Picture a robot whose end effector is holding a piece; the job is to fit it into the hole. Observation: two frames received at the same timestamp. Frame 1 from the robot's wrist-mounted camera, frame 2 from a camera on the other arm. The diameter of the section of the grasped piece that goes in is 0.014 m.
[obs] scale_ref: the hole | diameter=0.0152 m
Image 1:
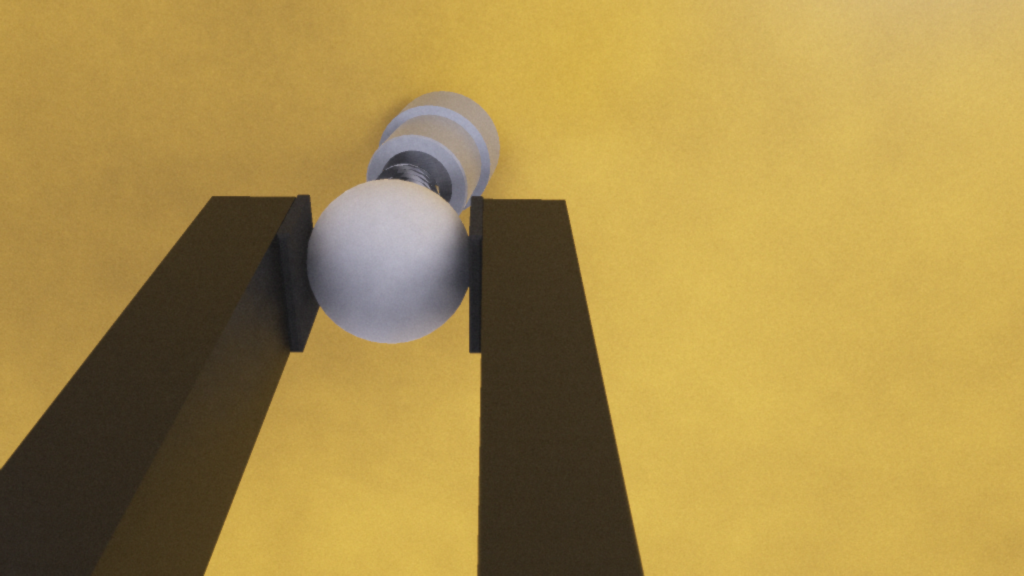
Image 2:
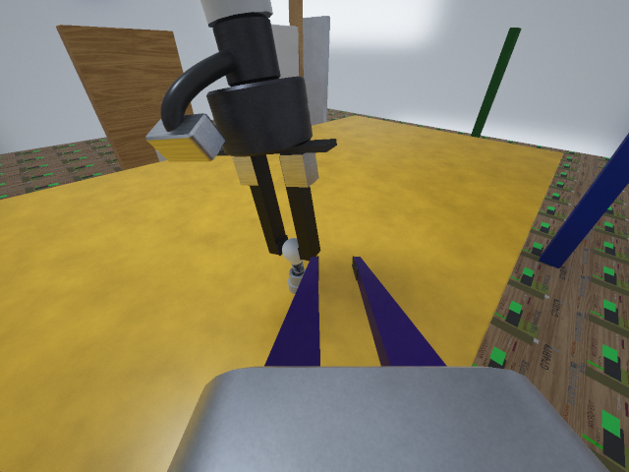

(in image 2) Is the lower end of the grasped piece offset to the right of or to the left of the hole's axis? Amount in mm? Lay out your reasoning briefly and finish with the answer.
Leading end at [298, 270], hole at [297, 271]
Gap along the axis ≈ 3.0 mm
Pushed straight in, it lands at [298, 271]
Its miss has a component of 1.2 px to the right
Scale that way ≈ 0.8 px/mm
Offset = 1.2 / 0.8 = 1.5 mm
So: 1.5 mm right
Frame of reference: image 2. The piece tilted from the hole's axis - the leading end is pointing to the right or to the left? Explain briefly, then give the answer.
Leading end at [298, 270]
30 mm back along its center line: [294, 250]
If it were straight, that would be at [298, 251]
The difference has a component of 3.8 px to the left
At about 0.85 px/mm, that's 3.8 / 0.85 = 4.5 mm
Its back end leans asin(4.5 / 30) = 9° that way, so its leading end points to the right
So: Right
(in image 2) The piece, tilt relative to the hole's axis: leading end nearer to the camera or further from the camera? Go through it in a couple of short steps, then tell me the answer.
If it were straight, the piece would be seen about 46° from end-on
It's seen about 52° from end-on
Its back end leans 52 - 46 = 6° further from the camera, so its leading end points nearer to the camera
So: Nearer
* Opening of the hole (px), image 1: [416, 185]
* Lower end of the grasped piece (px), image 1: [406, 194]
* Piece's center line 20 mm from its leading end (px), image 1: [396, 235]
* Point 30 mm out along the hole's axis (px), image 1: [371, 246]
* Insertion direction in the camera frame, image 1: [0.16, -0.45, 0.88]
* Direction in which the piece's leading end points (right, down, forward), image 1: [-0.02, -0.47, 0.88]
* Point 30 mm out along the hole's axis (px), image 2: [296, 253]
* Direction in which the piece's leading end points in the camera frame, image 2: [0.15, 0.85, 0.51]
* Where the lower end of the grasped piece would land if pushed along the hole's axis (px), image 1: [410, 188]
